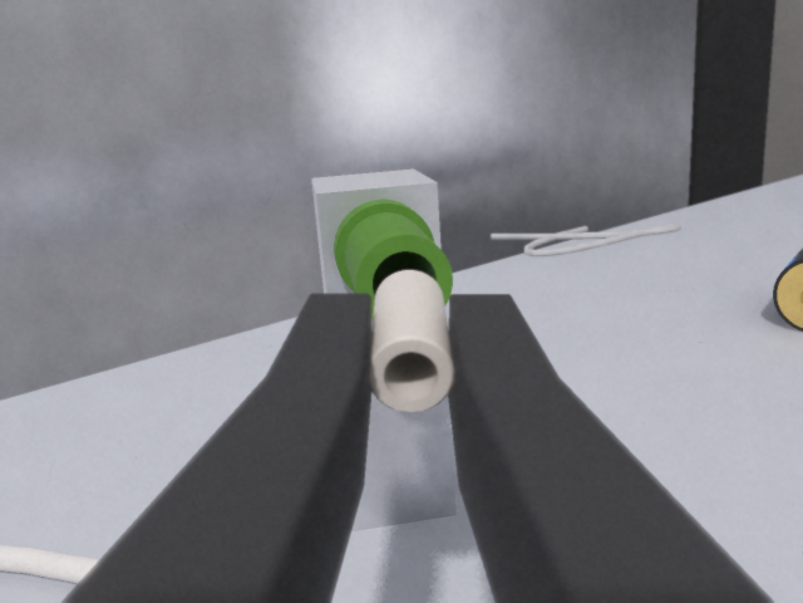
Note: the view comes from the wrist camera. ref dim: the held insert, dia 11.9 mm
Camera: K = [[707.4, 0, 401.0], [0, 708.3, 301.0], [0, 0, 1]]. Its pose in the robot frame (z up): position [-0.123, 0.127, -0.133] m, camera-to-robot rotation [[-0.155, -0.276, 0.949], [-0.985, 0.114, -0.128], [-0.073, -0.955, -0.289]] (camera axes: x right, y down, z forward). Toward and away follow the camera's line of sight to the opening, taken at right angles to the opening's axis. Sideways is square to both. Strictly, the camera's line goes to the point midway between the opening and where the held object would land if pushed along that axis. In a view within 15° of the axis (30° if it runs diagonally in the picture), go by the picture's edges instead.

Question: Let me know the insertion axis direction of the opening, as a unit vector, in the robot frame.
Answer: [1.00, 0.00, 0.00]
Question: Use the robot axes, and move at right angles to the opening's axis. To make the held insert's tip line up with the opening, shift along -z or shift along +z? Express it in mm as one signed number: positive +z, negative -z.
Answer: 0.0
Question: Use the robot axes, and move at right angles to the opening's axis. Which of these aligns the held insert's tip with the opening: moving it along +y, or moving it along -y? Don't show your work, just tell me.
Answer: -y
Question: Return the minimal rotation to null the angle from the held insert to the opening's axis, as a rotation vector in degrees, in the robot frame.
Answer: [0, 5, 9]
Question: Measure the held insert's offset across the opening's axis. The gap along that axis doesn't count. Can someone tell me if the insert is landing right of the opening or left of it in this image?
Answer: It's landing left of it.
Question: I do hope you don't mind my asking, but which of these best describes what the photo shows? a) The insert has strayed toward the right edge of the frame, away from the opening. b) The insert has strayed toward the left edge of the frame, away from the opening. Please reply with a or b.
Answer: b
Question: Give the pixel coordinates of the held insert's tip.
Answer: [409, 302]
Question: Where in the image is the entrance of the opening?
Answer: [404, 283]
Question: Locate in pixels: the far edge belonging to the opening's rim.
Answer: [420, 309]
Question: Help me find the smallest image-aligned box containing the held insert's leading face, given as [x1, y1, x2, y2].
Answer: [375, 270, 443, 333]
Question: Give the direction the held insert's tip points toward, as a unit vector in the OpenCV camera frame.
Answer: [0.00, -0.37, 0.93]
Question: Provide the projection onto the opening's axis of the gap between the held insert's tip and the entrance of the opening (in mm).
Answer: 12.8 mm
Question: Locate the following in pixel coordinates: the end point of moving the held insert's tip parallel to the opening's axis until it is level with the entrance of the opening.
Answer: [398, 284]
